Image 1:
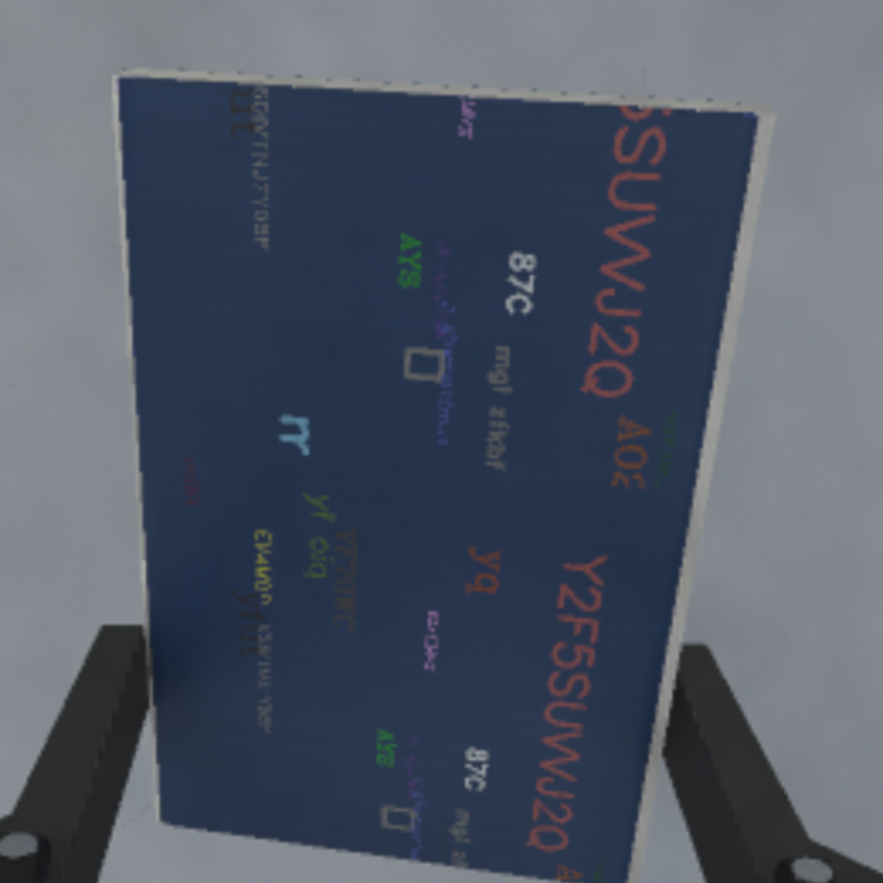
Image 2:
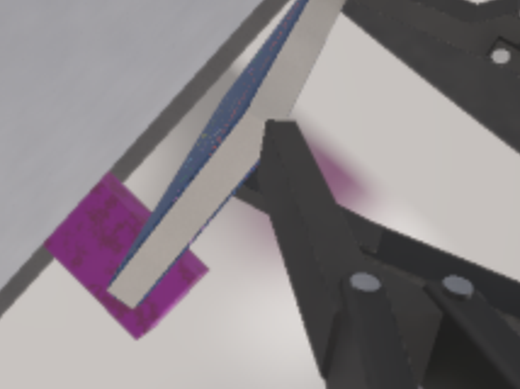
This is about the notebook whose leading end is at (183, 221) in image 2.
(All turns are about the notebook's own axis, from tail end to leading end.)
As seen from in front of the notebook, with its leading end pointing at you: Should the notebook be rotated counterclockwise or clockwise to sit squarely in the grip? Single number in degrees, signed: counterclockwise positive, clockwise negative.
10

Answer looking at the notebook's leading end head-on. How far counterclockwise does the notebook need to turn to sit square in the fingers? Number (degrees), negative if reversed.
10

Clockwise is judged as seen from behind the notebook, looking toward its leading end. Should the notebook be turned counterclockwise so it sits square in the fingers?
no
